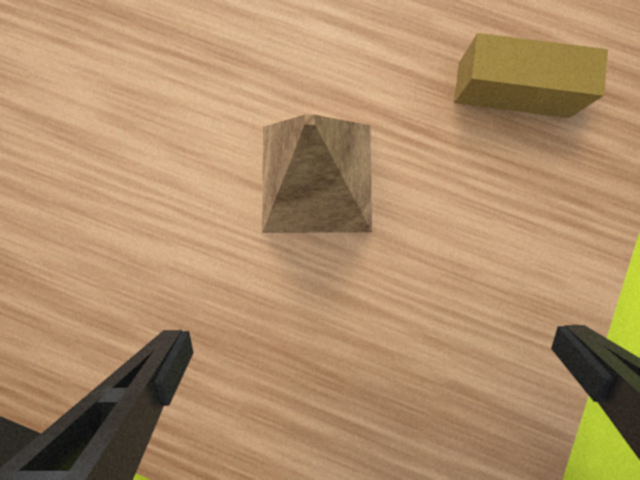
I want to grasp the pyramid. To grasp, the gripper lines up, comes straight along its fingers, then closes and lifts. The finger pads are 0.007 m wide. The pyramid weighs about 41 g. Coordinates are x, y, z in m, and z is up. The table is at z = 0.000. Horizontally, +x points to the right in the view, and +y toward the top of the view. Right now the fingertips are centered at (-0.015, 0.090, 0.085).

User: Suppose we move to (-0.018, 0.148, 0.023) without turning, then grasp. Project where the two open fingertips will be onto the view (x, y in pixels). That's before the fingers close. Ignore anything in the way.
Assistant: (243, 175) and (449, 171)

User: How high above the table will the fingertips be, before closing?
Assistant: 0.023 m

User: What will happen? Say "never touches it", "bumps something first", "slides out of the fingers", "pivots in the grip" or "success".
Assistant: success

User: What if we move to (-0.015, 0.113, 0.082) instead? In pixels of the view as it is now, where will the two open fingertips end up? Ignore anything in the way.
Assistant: (199, 245) and (540, 239)

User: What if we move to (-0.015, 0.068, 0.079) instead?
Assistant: (198, 424) and (542, 422)
